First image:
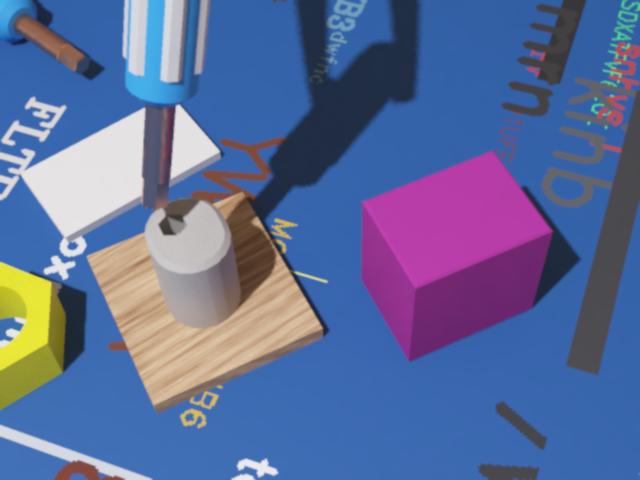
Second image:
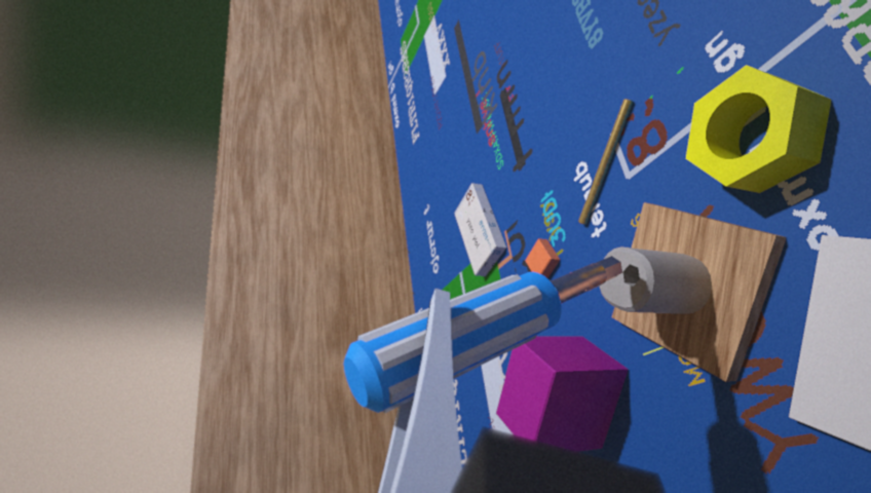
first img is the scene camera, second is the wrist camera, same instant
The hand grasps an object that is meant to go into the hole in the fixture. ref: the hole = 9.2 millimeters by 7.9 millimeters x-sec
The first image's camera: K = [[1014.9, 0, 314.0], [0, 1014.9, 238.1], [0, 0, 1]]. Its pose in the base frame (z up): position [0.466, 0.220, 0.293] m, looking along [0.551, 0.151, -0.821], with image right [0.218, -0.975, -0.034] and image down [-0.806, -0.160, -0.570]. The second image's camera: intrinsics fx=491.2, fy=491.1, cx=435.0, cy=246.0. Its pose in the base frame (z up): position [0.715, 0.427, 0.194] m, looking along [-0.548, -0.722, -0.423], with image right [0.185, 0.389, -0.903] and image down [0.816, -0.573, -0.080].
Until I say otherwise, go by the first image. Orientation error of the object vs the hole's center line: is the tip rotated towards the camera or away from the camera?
towards

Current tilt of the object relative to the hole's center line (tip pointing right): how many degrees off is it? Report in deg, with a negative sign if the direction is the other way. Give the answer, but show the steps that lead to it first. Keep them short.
Tip at (154, 203)
50 mm back along its center line: (164, 52)
If it were straight, that would be at (122, 87)
The difference has a component of 49.5 px right
At about 3.82 px/mm, that's 49.5 / 3.82 = 13.0 mm
Its tail end leans asin(13.0 / 50) = 15° that way, so its tip points left
Final answer: -15

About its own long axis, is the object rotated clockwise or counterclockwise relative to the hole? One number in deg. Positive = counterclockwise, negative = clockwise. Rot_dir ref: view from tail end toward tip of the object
-16
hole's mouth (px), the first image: (172, 224)
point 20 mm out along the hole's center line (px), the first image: (162, 184)
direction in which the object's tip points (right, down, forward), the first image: [-0.15, 0.79, 0.59]
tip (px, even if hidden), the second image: (614, 266)
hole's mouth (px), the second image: (631, 275)
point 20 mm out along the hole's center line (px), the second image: (592, 272)
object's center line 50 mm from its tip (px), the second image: (517, 309)
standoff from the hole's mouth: 11.5 mm
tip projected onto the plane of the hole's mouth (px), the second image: (636, 268)
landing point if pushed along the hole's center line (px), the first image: (160, 225)
